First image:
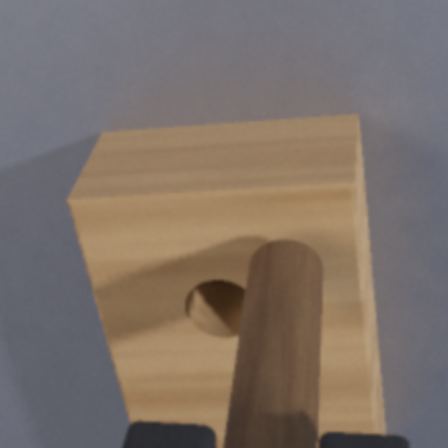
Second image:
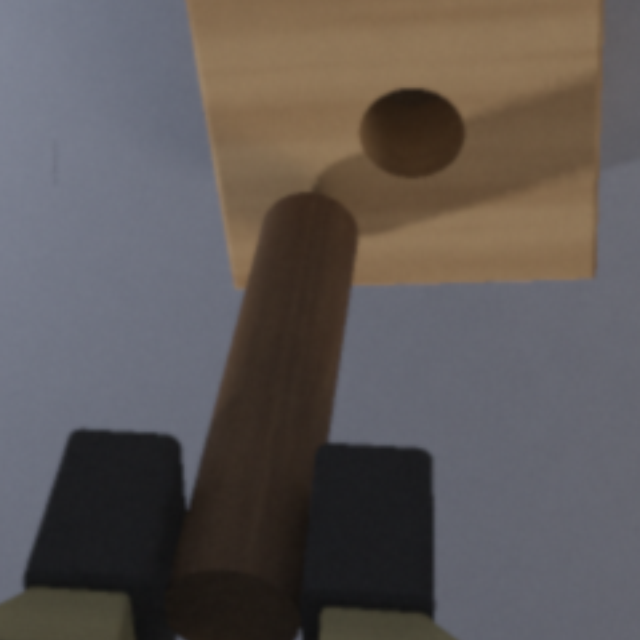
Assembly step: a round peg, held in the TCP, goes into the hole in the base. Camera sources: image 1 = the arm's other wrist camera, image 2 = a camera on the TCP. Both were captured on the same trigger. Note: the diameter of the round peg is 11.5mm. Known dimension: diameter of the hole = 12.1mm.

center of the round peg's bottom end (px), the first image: (286, 270)
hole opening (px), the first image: (221, 309)
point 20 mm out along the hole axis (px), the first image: (201, 391)
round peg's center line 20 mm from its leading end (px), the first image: (278, 354)
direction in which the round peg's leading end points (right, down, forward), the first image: [0.05, -0.56, 0.82]
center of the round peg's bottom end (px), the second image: (310, 232)
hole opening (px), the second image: (411, 133)
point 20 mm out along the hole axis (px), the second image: (408, 234)
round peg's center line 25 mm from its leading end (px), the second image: (281, 373)
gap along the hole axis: 4.4 mm
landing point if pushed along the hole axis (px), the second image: (313, 212)
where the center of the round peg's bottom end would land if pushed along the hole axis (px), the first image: (288, 254)
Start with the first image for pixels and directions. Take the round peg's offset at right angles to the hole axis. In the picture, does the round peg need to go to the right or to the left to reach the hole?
It needs to go to the left.
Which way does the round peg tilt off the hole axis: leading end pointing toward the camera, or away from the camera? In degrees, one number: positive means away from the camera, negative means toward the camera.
0
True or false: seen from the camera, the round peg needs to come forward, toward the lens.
False
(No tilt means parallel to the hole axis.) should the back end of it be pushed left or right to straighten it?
left
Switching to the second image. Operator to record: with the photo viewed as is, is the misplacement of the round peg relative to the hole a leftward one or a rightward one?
Leftward
